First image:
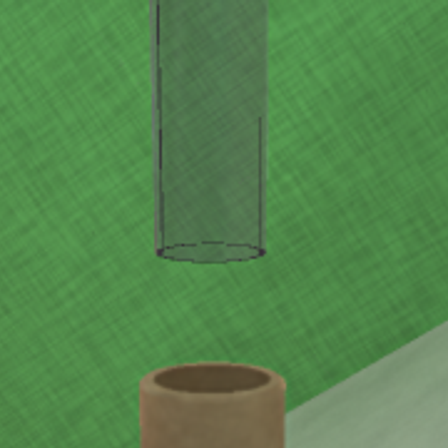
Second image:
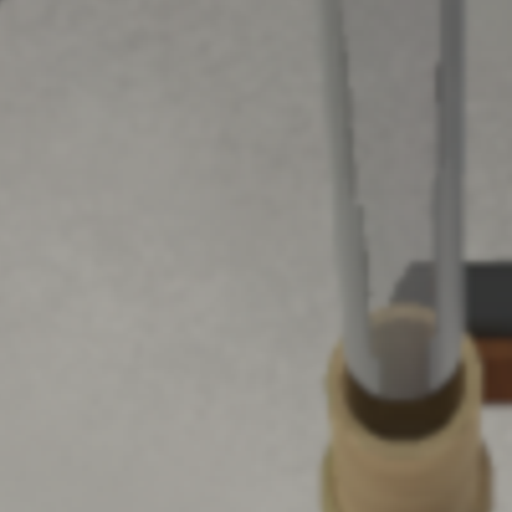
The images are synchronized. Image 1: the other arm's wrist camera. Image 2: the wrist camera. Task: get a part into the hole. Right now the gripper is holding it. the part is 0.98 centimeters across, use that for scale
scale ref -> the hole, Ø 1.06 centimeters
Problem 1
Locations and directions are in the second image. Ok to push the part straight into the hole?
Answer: Yes. It's lined up and straight, so guide it straight in.
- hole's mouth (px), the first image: (212, 378)
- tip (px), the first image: (210, 252)
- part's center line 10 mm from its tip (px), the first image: (209, 134)
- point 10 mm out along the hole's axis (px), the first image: (210, 267)
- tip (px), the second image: (402, 339)
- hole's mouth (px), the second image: (404, 380)
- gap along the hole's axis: 11.3 mm
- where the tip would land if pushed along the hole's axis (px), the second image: (403, 380)
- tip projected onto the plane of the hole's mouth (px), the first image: (212, 378)
